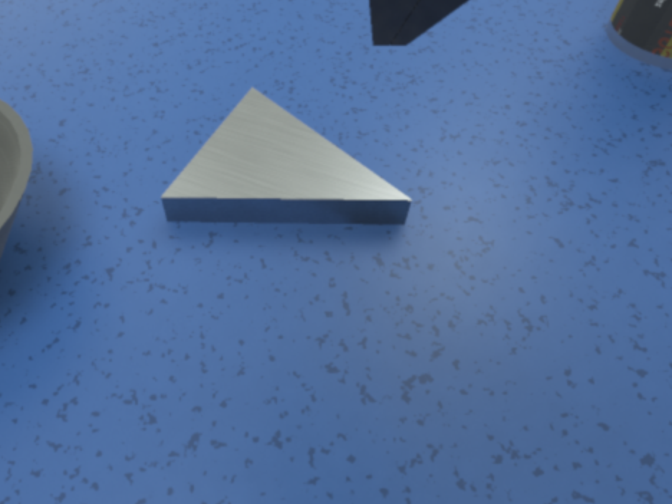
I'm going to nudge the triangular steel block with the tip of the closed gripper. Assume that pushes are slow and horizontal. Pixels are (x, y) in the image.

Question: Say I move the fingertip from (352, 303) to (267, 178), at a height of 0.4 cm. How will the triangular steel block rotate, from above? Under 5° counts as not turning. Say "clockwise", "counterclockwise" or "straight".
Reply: straight
